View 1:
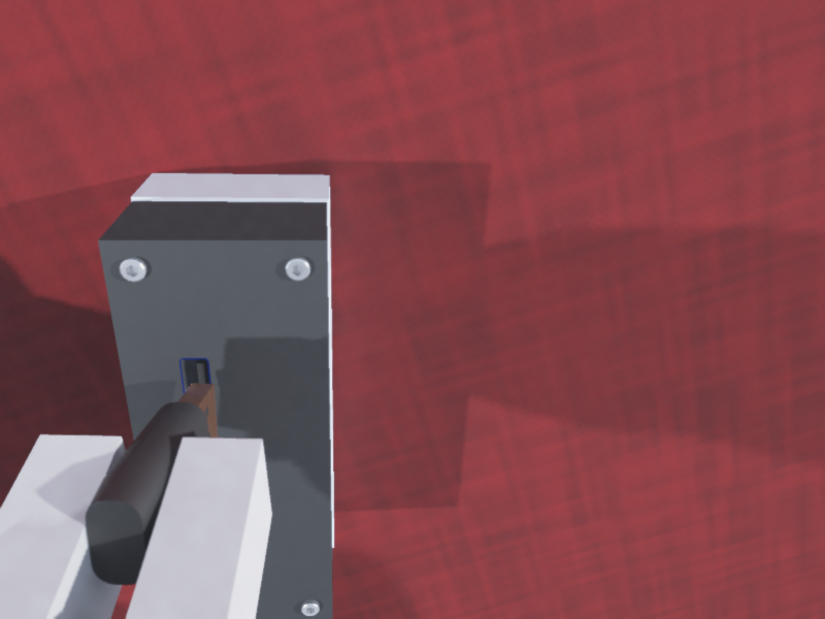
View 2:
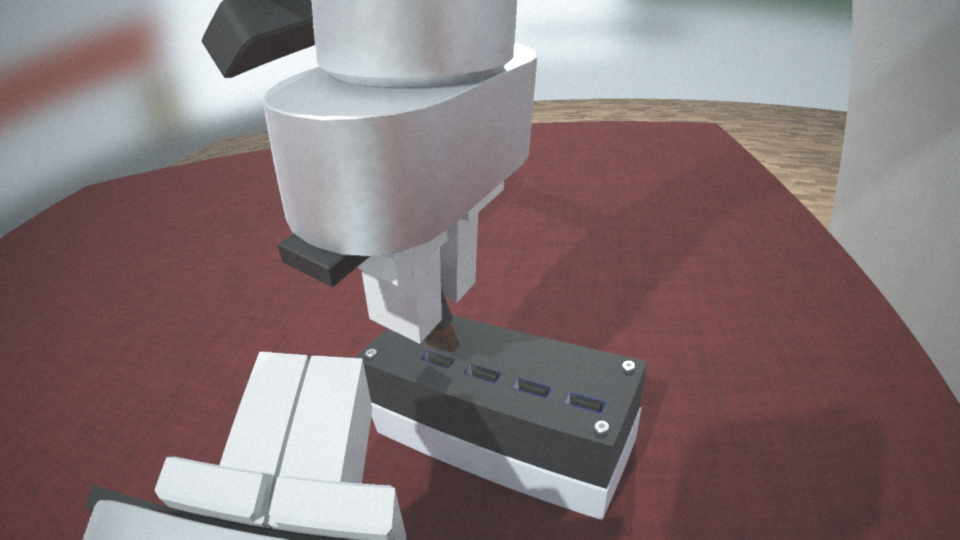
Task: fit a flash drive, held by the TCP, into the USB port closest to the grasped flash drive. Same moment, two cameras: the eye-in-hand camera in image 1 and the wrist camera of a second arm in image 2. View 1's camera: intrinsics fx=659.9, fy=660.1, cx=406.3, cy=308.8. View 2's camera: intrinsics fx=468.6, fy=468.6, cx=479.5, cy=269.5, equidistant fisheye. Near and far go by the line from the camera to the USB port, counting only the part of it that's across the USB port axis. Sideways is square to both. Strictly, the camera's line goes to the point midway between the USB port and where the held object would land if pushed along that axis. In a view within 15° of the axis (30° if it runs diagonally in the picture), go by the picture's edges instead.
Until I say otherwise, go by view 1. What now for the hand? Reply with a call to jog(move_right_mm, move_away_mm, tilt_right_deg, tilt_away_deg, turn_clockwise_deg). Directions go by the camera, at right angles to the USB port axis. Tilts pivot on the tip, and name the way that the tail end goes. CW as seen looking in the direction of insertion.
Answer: jog(-2.9, -1.6, 9, 6, 0)

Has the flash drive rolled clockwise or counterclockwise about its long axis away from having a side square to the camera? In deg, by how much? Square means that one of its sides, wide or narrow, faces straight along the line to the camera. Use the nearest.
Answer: Counterclockwise, 32.9 deg

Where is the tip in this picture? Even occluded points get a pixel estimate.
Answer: [204, 410]

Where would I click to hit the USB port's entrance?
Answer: [197, 386]

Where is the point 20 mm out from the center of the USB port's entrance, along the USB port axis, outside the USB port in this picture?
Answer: [176, 448]

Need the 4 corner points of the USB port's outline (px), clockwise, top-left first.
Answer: [180, 359], [207, 359], [212, 411], [187, 412]

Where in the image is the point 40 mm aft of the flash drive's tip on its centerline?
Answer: [119, 539]

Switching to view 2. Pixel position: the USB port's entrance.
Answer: [437, 359]

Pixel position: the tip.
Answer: [444, 346]

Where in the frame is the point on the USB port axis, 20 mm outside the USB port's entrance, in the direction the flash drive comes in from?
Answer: [428, 316]

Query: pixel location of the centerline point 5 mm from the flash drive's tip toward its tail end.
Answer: [439, 336]

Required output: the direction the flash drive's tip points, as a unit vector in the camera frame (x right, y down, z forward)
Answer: [0.30, 0.82, 0.50]

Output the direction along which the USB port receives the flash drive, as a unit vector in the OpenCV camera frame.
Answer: [0.11, 0.86, 0.49]

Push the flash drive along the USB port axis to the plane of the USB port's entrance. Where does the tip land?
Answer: [446, 357]

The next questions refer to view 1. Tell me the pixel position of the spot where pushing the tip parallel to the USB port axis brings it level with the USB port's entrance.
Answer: [209, 395]

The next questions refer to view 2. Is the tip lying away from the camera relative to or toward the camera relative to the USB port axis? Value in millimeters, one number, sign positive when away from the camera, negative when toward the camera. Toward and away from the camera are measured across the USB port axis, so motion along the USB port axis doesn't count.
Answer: 0.1

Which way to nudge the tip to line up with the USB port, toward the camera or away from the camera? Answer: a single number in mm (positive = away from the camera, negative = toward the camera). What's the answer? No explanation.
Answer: -0.1
